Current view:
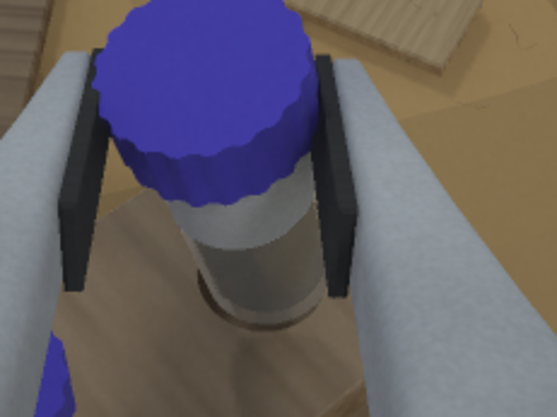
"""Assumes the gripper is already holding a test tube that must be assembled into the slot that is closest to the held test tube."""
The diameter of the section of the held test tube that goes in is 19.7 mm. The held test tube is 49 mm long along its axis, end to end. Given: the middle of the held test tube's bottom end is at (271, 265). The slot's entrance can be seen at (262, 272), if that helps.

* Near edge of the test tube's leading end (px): (266, 320)
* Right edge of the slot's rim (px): (326, 280)
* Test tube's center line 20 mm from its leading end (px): (247, 197)
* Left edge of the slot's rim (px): (197, 265)
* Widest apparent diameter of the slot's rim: 130 px
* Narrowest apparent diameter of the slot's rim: 112 px
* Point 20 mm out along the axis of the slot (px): (269, 201)
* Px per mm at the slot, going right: 6.4
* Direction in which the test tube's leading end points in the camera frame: [0.19, 0.55, 0.82]
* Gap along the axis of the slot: 8 mm
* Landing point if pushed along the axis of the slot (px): (267, 292)
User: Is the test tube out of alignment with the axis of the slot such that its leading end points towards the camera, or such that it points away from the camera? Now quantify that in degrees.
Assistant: 5° away
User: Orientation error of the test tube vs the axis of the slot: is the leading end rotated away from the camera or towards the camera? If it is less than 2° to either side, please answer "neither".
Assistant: Away
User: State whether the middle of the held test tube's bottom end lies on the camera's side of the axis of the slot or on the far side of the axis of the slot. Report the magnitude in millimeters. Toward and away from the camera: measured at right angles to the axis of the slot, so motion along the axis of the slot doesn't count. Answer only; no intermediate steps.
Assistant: 3 mm to the camera's side
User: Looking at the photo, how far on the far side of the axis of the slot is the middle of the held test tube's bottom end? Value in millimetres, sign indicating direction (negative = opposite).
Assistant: -3
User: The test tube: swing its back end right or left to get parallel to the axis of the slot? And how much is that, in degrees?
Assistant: 12° right
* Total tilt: 13°
